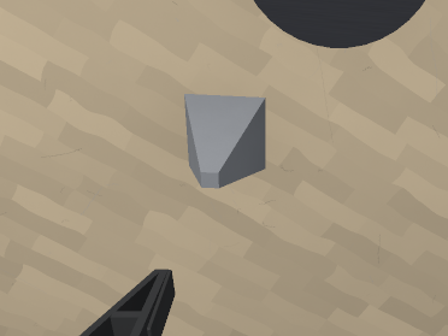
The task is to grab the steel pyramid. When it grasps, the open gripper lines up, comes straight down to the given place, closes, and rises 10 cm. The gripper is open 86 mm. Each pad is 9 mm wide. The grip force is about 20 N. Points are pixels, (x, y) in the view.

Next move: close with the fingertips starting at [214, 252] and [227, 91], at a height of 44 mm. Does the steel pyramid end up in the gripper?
Yes.
